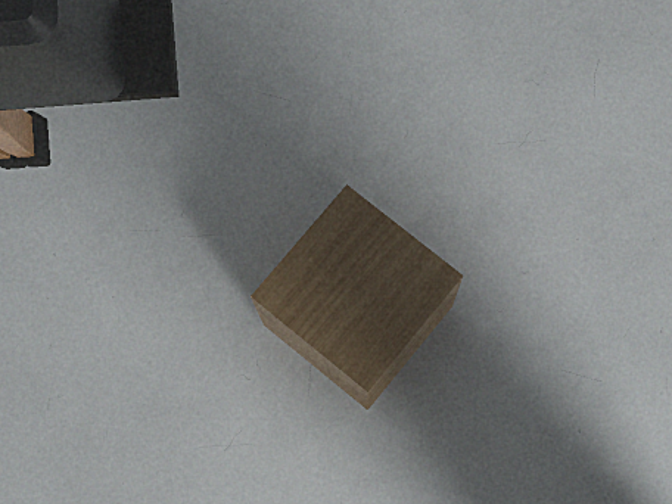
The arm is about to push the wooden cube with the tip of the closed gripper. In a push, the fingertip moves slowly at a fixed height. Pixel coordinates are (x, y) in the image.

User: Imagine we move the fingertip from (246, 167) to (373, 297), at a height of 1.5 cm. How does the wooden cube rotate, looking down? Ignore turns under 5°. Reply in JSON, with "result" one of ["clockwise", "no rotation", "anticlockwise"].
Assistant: {"result": "clockwise"}
